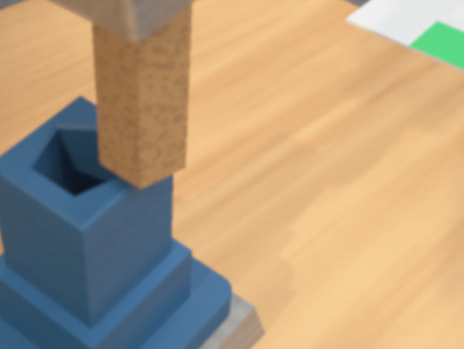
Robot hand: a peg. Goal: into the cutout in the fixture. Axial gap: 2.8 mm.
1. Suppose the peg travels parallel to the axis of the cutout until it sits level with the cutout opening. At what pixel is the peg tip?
(144, 172)
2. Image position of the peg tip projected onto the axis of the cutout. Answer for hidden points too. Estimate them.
(79, 139)
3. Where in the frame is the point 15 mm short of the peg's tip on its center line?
(143, 54)
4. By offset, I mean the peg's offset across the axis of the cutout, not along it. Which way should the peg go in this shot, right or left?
It should go left.
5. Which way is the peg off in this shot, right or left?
It's off to the right.
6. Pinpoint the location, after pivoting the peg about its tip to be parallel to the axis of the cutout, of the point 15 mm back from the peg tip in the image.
(142, 54)
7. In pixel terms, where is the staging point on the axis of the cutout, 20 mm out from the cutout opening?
(69, 21)
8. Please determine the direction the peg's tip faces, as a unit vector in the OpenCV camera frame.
[0.00, 0.70, 0.72]
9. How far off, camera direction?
3 mm too close to the camera.
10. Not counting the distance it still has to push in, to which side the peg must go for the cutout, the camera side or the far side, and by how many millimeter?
To the far side, 3 mm.
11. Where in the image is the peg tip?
(143, 155)
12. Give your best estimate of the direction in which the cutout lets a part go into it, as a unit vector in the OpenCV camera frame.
[0.00, 0.70, 0.72]
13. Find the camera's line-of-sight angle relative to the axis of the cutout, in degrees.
43.9°
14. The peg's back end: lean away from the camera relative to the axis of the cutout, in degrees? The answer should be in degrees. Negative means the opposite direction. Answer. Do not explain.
0.0
